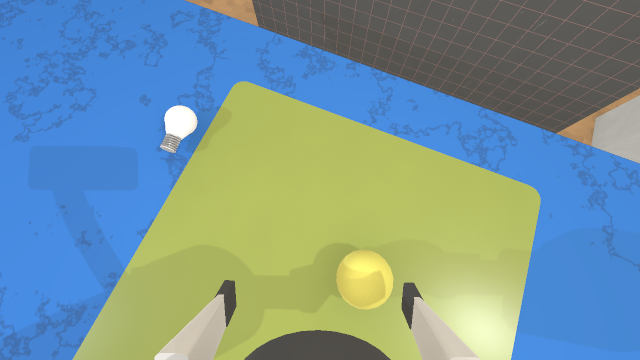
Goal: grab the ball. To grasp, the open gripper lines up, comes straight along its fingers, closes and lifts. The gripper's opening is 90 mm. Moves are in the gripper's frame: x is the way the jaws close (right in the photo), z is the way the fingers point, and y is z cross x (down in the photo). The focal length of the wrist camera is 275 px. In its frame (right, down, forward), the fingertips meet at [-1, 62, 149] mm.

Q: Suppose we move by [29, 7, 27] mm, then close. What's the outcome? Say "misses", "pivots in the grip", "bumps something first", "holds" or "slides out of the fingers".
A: holds

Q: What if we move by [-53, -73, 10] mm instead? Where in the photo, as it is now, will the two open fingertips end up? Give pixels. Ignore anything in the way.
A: [130, 155] and [305, 157]

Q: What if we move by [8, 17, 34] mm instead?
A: [264, 283] and [397, 285]
